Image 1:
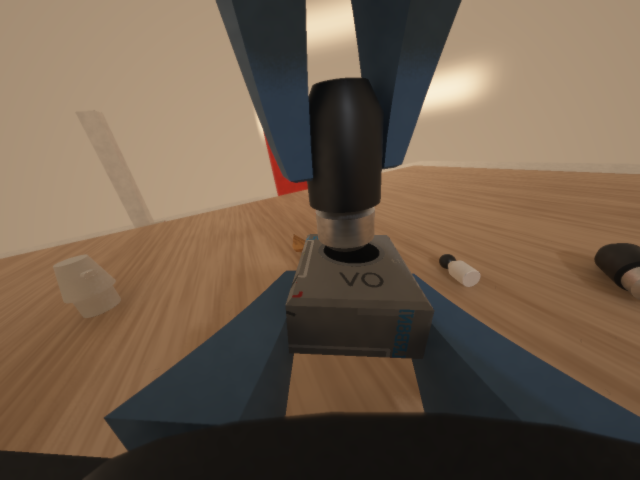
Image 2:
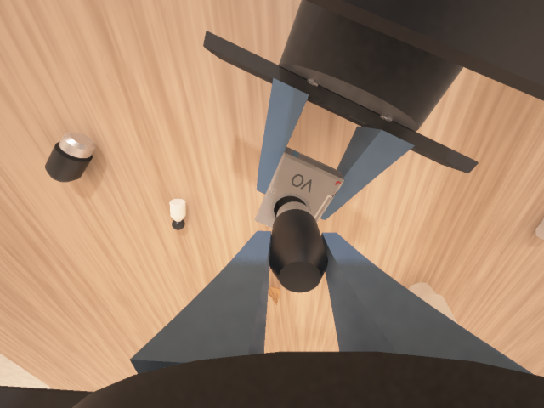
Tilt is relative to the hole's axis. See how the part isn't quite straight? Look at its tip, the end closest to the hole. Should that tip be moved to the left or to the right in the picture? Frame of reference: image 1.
Left

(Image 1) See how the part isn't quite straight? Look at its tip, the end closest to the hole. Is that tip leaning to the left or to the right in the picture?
Right

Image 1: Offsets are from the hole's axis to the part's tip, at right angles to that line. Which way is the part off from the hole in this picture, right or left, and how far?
Left, 1.8 mm

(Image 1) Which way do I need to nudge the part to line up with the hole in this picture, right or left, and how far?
Right, 1.8 mm

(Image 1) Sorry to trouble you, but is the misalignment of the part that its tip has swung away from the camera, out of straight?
Yes

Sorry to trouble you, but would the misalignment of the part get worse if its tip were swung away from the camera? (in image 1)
Yes

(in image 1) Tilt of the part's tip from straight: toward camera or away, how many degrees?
Away, 5°
